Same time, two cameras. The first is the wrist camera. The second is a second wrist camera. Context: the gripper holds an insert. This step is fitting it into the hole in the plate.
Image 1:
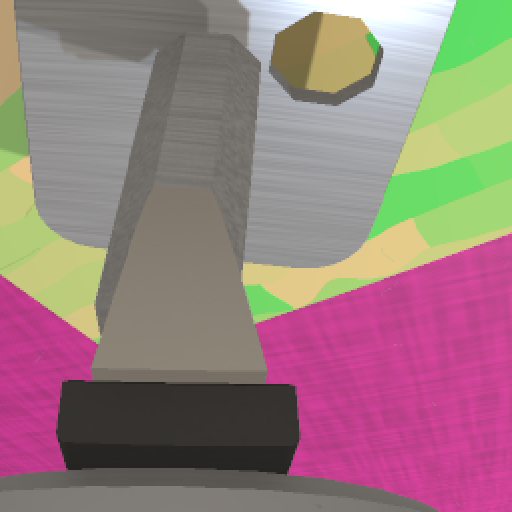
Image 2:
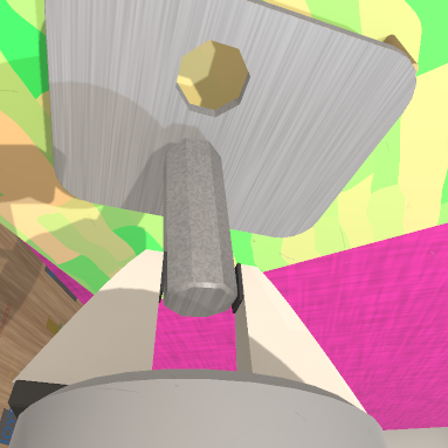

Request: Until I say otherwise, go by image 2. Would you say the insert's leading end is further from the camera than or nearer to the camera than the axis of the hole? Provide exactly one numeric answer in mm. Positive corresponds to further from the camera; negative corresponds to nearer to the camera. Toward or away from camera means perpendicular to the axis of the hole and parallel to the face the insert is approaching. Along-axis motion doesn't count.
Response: 27.1
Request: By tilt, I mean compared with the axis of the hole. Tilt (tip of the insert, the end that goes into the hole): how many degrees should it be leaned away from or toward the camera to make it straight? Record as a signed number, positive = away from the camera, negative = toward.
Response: 4°
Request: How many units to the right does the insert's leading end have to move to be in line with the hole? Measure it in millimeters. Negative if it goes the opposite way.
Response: 9.7
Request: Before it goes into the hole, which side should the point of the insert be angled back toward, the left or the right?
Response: It should be angled back toward the right.
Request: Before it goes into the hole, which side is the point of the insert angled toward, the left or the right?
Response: It's angled toward the left.
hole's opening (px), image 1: [325, 60]
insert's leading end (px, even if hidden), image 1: [208, 71]
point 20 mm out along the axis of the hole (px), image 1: [333, 110]
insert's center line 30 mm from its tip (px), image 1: [193, 162]
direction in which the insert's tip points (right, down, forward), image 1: [0.15, -0.83, 0.54]
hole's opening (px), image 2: [212, 81]
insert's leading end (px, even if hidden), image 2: [191, 160]
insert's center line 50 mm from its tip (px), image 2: [197, 254]
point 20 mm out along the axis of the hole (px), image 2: [214, 109]
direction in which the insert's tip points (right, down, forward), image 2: [-0.04, -0.86, 0.51]
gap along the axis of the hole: 11.6 mm
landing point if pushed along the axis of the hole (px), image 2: [191, 144]
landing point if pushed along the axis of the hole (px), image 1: [210, 43]
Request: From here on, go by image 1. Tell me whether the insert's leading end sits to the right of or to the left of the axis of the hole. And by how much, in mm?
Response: left, 28.1 mm
